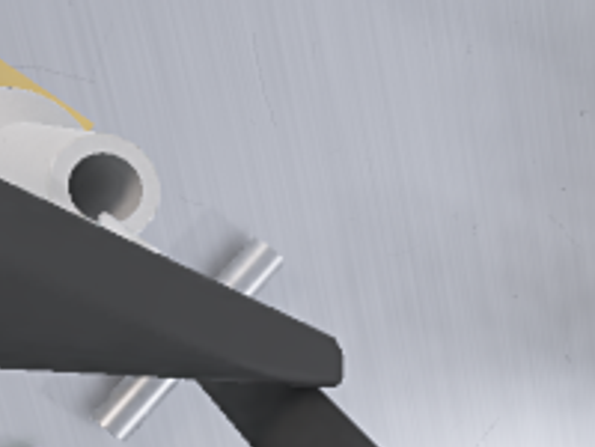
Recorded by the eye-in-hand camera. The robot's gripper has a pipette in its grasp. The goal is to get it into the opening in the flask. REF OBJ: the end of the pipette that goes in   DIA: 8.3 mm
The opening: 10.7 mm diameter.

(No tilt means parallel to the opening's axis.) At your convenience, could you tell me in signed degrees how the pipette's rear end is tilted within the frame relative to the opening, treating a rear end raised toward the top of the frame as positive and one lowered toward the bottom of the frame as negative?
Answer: -13.6°
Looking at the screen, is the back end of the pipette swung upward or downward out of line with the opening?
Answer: downward
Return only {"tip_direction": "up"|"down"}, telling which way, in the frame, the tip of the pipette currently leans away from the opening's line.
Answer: {"tip_direction": "up"}
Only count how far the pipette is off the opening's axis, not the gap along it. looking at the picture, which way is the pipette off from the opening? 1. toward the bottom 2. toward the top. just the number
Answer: 1
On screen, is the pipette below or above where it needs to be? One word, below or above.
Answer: below
